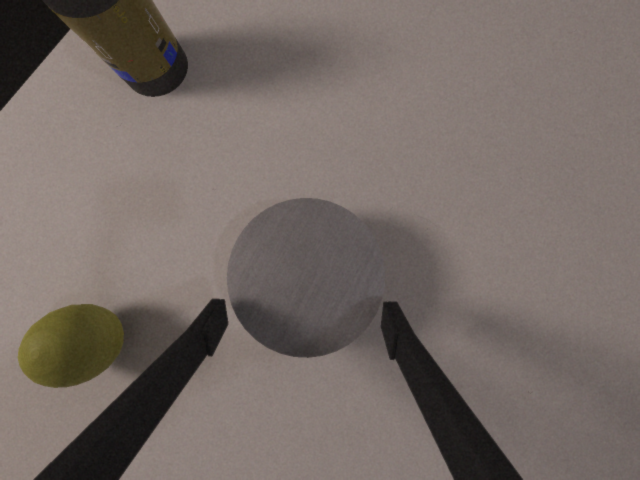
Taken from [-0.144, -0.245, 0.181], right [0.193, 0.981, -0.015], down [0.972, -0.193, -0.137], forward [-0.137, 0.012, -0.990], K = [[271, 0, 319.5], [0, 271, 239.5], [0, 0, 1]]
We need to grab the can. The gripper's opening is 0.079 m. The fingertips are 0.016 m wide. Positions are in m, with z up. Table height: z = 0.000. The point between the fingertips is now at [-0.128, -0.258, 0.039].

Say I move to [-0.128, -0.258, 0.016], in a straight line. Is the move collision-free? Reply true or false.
false

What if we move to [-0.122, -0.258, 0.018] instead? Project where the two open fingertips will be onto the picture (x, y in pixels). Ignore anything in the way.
[241, 317] and [376, 320]

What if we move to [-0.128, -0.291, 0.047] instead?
[155, 326] and [318, 329]

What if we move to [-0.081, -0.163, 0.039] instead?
[432, 370] and [595, 373]

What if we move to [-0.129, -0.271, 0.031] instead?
[210, 312] and [355, 314]

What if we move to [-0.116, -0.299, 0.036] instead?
[154, 349] and [307, 352]
